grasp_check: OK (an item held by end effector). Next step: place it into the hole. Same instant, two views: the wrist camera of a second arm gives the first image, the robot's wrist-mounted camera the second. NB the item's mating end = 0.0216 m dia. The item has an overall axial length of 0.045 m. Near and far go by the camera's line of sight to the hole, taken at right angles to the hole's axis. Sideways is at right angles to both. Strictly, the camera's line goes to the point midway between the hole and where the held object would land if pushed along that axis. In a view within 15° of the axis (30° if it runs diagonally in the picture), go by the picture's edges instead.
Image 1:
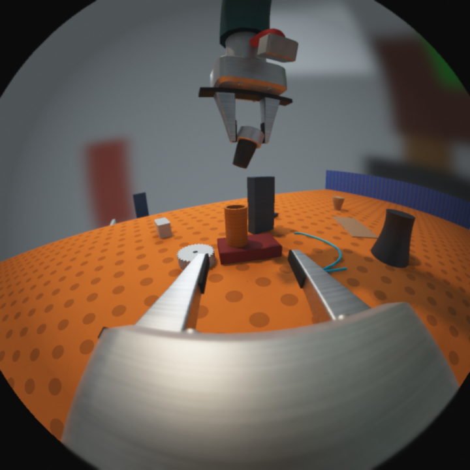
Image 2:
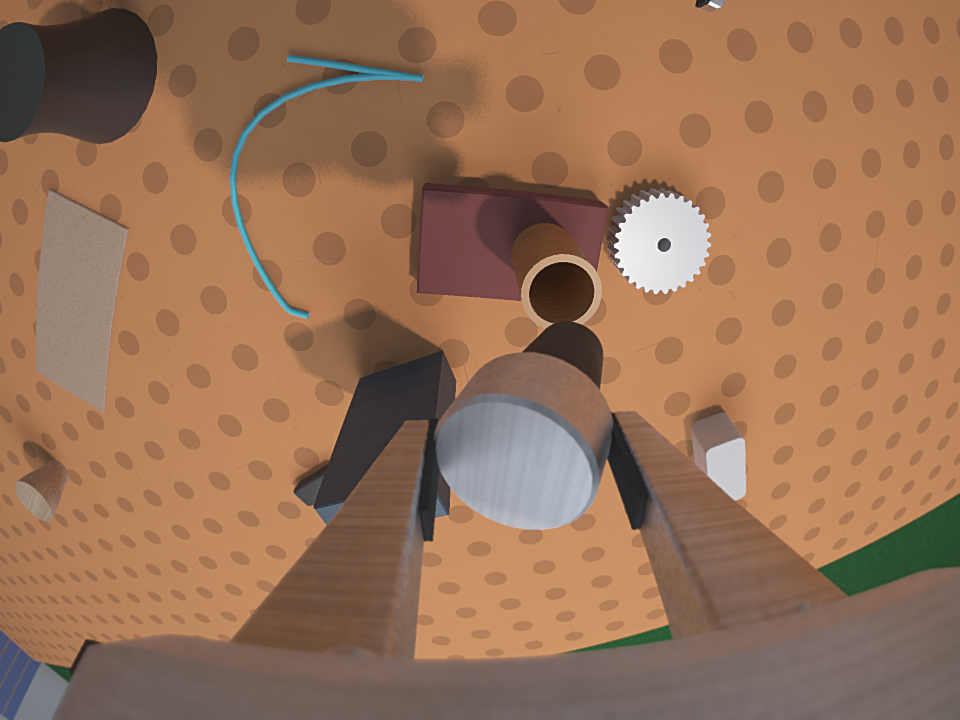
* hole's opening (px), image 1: [235, 206]
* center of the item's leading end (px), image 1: [239, 166]
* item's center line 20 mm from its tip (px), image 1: [245, 150]
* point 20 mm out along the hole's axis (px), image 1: [234, 189]
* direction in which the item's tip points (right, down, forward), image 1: [-0.32, 0.92, 0.22]
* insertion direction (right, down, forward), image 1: [0.04, 0.93, 0.36]
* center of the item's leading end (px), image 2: [569, 352]
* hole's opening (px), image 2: [562, 293]
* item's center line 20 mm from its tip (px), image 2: [548, 396]
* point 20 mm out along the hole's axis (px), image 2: [572, 317]
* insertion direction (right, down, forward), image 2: [-0.01, -0.47, 0.88]
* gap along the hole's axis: 47 mm
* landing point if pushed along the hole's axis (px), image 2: [544, 286]
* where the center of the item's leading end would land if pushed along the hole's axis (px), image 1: [240, 206]
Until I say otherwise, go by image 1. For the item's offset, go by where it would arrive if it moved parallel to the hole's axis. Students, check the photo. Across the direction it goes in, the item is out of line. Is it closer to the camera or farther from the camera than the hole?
Closer
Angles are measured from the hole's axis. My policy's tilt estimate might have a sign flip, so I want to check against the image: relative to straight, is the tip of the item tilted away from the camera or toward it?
The tip is tilted toward the camera.
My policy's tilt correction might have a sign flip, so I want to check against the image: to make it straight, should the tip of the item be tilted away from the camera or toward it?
The tip should be tilted away from the camera.
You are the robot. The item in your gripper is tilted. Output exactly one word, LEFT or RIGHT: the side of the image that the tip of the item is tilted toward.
LEFT
